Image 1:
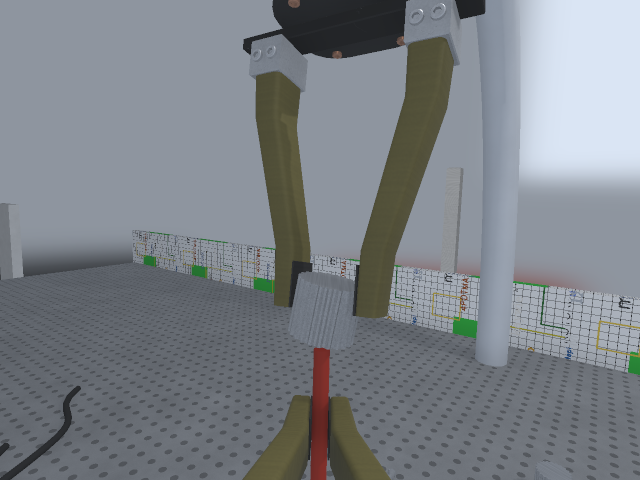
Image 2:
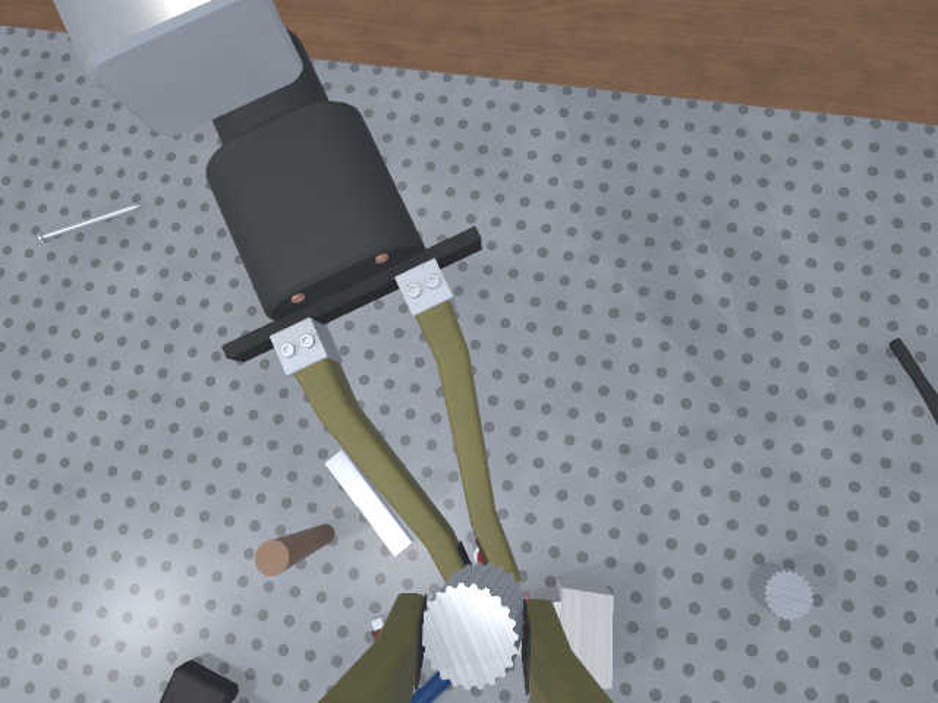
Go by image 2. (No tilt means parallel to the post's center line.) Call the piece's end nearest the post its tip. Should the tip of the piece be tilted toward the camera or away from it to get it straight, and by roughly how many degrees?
Toward the camera, 1.9°
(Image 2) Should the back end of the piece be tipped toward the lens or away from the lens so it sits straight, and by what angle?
Away from the lens, 1.9°
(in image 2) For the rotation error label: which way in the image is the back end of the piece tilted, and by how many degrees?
Left, 11.7°
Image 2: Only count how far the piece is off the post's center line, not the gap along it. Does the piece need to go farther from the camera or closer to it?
Farther from the camera, by 2.5 mm.
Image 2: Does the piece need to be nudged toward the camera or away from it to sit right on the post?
Away from it
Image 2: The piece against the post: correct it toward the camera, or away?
away
